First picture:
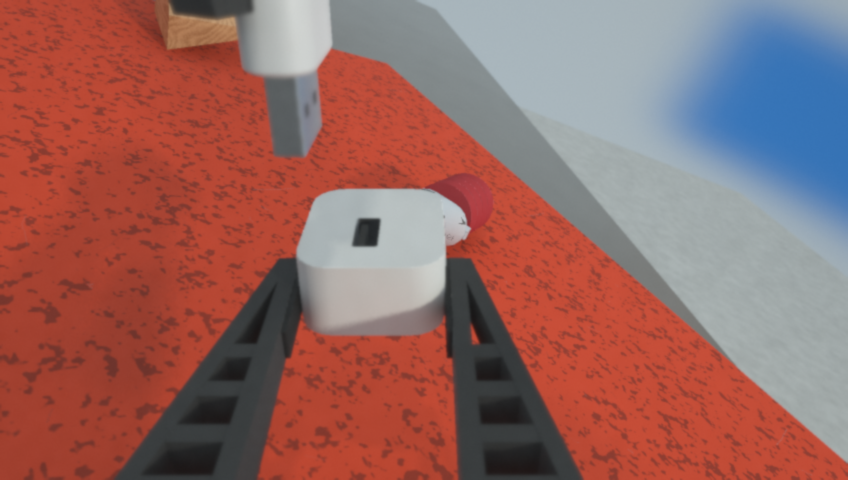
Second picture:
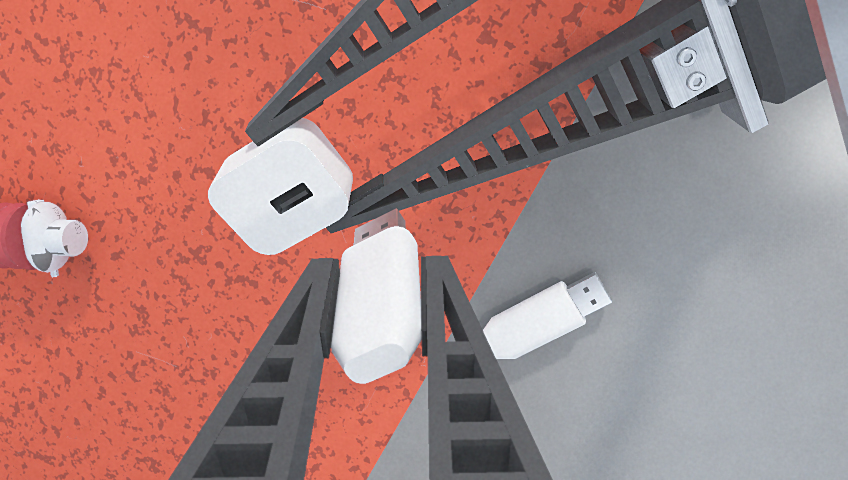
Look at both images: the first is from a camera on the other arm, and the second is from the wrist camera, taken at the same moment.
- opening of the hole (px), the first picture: (366, 231)
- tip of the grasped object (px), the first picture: (299, 141)
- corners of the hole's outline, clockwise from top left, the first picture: (357, 218), (381, 218), (377, 246), (351, 246)
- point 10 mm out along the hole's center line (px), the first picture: (364, 188)
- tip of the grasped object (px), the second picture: (380, 225)
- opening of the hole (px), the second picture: (291, 198)
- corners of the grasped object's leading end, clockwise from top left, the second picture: (354, 228), (396, 207), (406, 221), (364, 242)
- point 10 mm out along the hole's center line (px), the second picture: (285, 216)
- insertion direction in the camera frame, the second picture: [-0.01, -0.56, 0.83]
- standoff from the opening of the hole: 30.5 mm
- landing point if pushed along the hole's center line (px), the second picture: (385, 167)
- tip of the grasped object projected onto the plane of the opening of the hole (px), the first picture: (316, 313)

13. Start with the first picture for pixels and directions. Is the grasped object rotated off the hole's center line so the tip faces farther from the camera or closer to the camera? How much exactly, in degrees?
3° farther

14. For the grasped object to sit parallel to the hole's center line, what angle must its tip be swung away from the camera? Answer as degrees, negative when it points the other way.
-3

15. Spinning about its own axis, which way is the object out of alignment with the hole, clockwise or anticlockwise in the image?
It's out clockwise.

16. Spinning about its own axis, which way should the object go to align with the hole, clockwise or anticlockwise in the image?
It should go anticlockwise.

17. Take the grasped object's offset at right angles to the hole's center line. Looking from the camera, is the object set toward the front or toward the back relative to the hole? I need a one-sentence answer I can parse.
It is set toward the front.

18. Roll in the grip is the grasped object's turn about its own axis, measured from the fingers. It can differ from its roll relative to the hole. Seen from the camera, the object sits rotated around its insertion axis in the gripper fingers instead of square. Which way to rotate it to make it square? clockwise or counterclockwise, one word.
clockwise

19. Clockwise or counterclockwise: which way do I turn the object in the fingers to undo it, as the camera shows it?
clockwise
